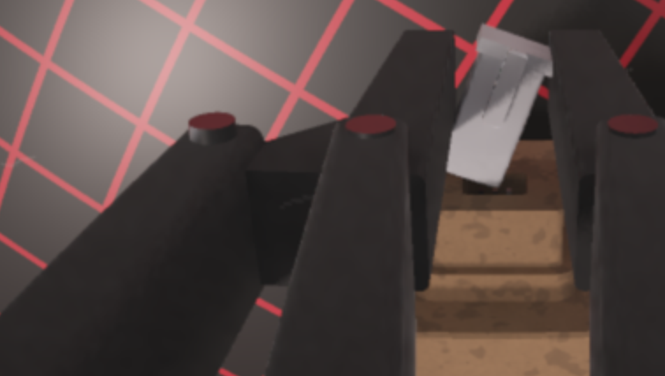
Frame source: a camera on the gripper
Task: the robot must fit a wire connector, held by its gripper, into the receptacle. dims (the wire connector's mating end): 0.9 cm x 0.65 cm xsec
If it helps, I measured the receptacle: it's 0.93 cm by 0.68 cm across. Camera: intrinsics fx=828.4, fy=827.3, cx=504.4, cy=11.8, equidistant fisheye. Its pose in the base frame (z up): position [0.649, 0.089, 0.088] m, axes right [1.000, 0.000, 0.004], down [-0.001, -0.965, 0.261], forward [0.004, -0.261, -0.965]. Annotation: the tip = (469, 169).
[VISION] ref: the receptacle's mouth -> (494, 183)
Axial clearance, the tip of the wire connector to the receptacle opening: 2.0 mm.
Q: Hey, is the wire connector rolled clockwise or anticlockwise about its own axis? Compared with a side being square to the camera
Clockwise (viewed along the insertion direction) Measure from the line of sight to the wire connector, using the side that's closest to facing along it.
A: anticlockwise

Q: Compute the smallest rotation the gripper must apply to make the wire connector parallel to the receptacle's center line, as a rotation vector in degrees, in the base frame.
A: [1, 0, 20]

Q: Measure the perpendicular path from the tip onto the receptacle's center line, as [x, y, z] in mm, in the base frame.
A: [3.6, 0.0, 0.4]

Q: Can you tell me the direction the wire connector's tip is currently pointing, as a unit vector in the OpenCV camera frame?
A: [-0.35, 0.91, 0.22]

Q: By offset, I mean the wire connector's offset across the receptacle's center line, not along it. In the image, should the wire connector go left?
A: No

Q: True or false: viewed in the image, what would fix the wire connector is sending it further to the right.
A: True

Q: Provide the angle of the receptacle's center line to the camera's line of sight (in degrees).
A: 63°

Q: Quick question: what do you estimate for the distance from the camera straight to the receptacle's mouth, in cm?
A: 11.8 cm

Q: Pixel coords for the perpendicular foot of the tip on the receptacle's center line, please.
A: (494, 171)

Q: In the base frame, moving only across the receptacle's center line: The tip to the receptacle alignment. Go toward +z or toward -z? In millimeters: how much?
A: +z, 0.4 mm

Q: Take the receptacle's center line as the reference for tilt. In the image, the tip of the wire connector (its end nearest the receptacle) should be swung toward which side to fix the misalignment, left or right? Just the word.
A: right

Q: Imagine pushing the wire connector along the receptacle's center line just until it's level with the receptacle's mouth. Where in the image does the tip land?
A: (469, 182)

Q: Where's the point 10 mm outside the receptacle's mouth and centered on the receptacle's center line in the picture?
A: (494, 119)

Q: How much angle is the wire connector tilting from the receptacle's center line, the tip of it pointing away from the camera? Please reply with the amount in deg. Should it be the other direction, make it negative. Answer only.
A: -1

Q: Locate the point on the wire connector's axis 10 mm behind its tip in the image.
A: (493, 107)

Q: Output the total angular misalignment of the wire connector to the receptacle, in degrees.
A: 20°
